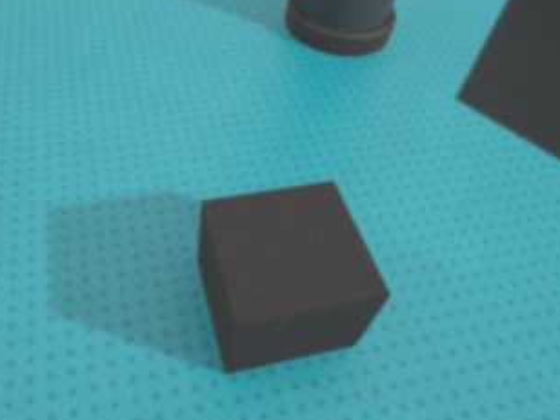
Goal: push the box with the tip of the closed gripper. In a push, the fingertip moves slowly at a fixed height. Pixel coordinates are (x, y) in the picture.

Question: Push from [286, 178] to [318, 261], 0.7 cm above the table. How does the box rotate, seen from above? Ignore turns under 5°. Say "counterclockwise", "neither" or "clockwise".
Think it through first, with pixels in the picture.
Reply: In the picture, it goes mostly down.
The center of mass is at [280, 275]. Projected to the push's height, it's at [274, 295].
The push's line passes right of the center of mass.
Pushing down, right of the center of mass, turns it clockwise.
Answer: clockwise
